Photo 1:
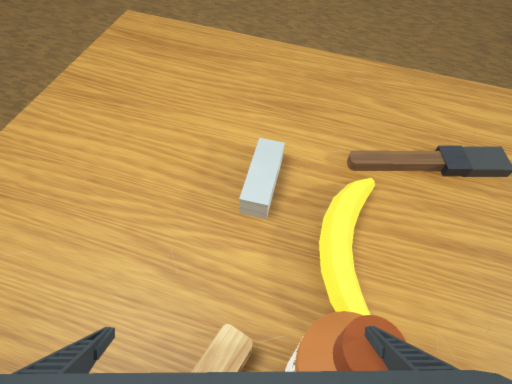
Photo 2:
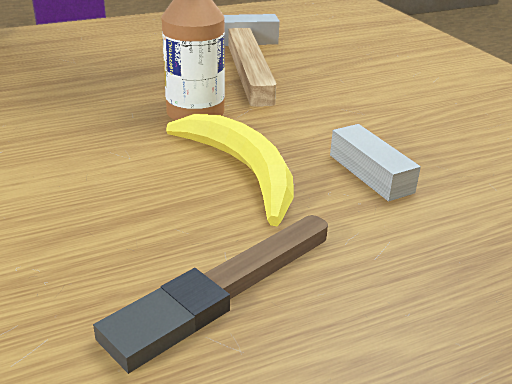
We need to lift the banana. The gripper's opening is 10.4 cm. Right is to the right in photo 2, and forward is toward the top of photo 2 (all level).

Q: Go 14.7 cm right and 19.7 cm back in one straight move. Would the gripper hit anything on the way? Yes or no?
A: No
